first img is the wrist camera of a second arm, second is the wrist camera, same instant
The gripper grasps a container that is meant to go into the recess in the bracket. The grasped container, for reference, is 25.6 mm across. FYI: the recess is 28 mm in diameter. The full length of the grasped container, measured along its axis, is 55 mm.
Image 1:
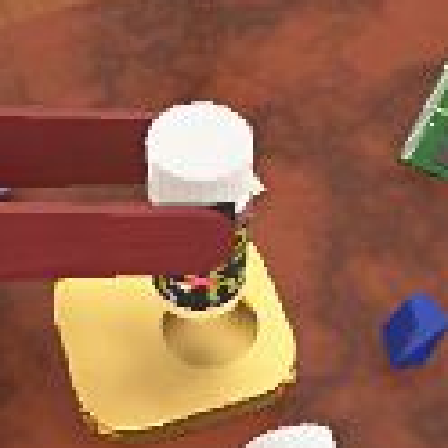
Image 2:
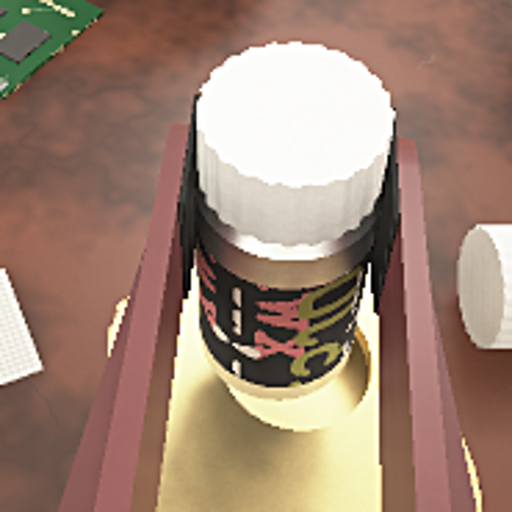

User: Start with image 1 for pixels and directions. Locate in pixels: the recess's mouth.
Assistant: (209, 324)
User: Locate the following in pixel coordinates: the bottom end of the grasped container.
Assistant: (198, 285)
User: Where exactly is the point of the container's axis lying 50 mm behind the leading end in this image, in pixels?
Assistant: (199, 156)
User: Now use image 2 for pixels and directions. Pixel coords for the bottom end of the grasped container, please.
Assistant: (275, 335)
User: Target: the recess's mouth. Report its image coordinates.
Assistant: (296, 356)
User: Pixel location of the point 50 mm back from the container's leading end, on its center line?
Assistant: (293, 138)
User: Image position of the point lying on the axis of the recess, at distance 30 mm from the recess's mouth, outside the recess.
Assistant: (325, 265)
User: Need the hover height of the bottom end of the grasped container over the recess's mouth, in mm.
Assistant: 12 mm
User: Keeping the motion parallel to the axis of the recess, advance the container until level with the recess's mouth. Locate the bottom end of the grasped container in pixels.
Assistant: (266, 369)
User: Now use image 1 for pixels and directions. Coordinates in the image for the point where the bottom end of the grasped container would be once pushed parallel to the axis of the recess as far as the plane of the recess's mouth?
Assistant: (198, 308)
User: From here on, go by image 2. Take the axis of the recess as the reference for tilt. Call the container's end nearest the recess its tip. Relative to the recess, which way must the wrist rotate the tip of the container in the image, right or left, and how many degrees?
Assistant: Left, 5 degrees
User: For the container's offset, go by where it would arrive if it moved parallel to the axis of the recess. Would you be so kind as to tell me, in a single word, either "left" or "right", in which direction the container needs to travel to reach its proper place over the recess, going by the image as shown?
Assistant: right
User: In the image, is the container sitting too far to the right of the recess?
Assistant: No
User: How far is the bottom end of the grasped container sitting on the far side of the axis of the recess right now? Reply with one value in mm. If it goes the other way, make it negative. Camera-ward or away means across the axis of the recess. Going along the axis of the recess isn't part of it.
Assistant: -4
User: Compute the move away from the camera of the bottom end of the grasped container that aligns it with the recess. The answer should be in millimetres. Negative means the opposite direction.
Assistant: 4
